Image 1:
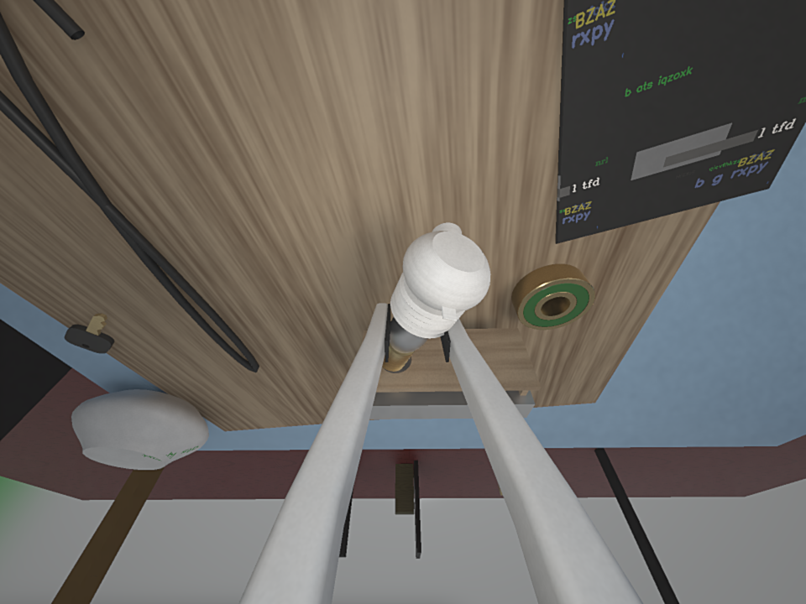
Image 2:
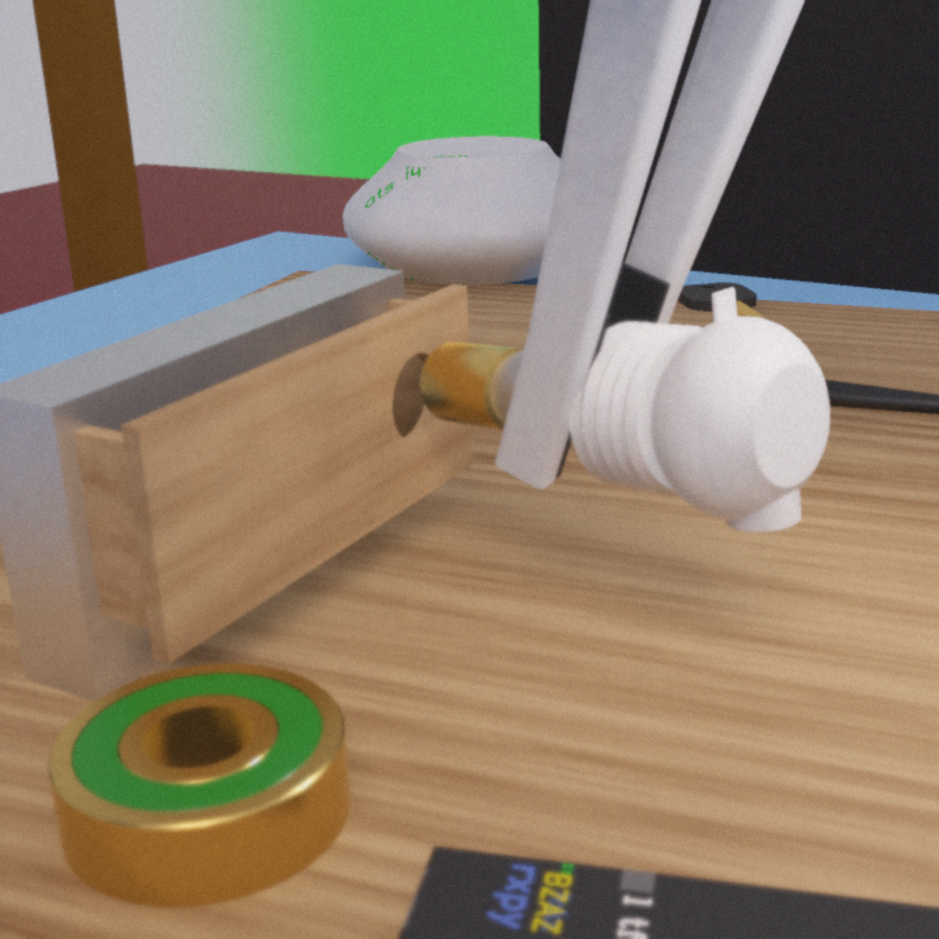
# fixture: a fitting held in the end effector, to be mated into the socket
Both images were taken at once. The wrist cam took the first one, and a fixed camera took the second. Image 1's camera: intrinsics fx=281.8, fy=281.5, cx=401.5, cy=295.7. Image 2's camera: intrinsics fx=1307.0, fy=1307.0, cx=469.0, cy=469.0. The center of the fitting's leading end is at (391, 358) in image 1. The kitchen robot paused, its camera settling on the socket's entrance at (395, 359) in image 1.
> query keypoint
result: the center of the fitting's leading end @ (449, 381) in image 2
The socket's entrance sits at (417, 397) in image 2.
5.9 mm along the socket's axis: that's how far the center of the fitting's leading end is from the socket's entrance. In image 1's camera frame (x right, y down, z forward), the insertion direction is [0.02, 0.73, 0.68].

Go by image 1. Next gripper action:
Tilt the fitting's rear end 18 deg left and 10 deg away from the camera, pivoting on its tip. Move the fitting 2.2 mm right and 3.1 mm away from the camera. Then guide it straight in.
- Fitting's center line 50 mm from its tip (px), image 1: (428, 299)
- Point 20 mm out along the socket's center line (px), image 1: (394, 335)
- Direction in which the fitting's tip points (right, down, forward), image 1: [-0.30, 0.60, 0.74]
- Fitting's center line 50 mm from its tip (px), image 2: (656, 408)
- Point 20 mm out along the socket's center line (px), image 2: (513, 412)
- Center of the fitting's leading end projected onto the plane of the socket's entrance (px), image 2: (422, 377)
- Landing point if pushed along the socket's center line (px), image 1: (392, 364)
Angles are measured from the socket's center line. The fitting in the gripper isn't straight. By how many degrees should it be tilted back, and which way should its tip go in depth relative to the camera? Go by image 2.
20°, tip toward the camera
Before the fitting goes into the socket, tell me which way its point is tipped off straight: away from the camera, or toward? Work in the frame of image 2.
Away
